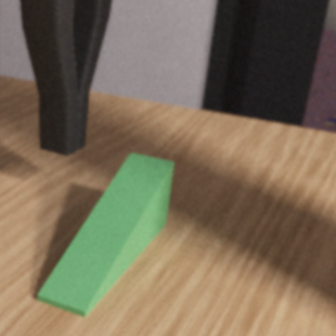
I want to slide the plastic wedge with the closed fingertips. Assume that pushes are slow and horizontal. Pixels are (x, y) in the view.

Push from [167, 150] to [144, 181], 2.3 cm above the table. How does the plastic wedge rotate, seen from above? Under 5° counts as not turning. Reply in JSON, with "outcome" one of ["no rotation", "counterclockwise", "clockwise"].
{"outcome": "no rotation"}

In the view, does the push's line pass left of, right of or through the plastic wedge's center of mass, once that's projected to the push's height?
Through it
